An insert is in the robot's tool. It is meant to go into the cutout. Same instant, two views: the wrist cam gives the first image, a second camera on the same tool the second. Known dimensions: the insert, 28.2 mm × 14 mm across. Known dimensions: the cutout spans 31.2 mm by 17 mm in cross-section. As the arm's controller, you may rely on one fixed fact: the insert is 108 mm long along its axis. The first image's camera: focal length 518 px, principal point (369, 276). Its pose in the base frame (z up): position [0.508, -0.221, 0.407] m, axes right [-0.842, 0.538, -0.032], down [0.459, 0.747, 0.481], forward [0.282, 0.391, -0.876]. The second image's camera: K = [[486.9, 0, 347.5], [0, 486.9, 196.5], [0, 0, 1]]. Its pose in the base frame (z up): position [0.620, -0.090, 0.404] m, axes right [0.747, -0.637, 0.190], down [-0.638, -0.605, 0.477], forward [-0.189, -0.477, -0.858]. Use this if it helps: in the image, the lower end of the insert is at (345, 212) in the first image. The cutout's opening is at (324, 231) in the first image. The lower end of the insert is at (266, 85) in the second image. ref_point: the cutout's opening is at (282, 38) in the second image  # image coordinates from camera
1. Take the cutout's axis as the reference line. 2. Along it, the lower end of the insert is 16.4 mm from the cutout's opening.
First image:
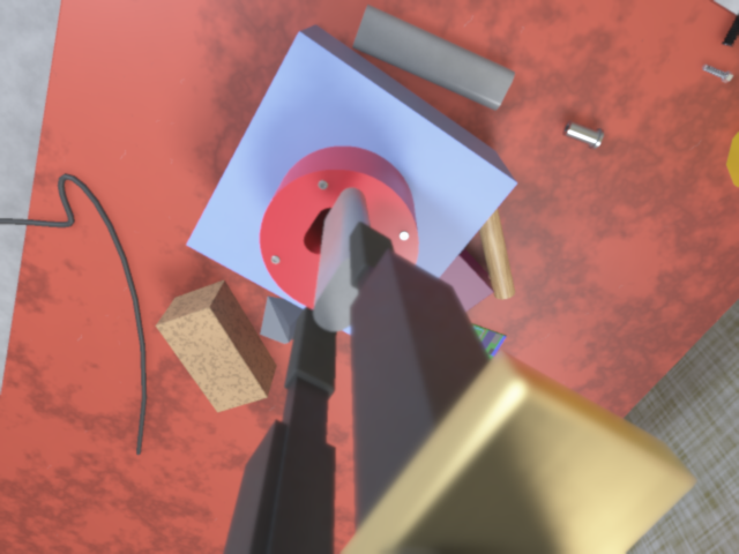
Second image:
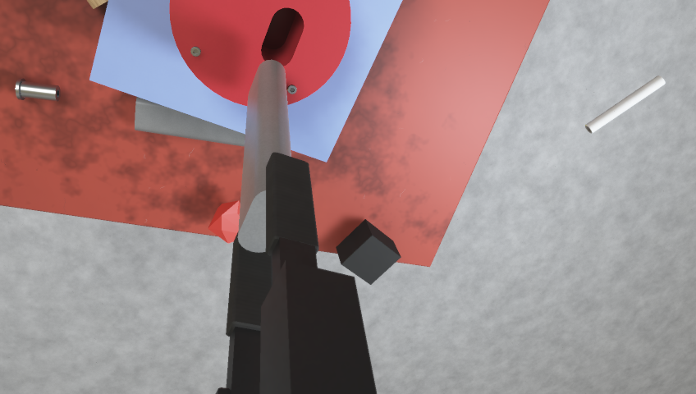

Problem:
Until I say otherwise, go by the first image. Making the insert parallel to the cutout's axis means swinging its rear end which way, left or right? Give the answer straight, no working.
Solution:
left
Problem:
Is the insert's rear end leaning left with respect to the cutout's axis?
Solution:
no
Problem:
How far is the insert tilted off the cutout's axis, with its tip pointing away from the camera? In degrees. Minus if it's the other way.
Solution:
8
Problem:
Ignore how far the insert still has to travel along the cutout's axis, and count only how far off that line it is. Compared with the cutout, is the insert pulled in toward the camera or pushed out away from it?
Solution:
Pulled in
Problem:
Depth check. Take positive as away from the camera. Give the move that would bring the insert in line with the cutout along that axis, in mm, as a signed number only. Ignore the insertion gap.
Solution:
+20.7
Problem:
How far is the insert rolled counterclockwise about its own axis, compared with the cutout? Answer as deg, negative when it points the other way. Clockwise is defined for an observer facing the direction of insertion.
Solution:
1
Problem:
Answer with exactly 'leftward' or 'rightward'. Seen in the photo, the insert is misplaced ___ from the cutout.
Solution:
rightward
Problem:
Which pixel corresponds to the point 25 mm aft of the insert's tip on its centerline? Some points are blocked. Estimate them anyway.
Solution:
(345, 225)
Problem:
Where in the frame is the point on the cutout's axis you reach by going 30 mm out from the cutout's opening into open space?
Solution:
(318, 255)
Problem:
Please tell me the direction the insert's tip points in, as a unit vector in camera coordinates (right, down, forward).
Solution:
[-0.05, -0.36, 0.93]
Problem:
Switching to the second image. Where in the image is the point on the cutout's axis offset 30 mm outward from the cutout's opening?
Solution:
(287, 51)
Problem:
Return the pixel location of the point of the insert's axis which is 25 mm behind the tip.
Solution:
(266, 107)
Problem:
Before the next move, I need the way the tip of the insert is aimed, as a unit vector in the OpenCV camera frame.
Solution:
[-0.13, -0.60, 0.79]
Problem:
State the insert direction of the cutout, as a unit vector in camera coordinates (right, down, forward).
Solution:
[-0.19, -0.48, 0.86]
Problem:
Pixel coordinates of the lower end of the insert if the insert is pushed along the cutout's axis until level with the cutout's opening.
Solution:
(265, 76)
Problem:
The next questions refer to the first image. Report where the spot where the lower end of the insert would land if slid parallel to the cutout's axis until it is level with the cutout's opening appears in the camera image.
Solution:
(347, 201)
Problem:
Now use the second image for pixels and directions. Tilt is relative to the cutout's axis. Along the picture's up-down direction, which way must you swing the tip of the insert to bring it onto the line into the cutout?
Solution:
Downward
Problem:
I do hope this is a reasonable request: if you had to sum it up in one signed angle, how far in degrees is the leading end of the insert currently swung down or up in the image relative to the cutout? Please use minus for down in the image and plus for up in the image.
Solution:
+8°
